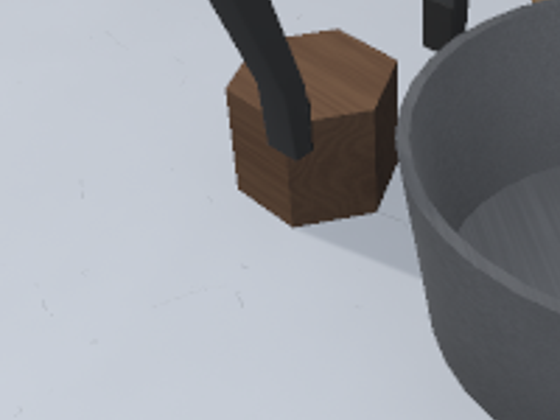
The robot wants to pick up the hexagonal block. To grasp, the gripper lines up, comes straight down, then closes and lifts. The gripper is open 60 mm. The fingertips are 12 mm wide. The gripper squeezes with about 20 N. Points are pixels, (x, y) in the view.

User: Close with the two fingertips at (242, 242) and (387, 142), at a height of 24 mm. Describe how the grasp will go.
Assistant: A finger hits the hexagonal block on the way in.
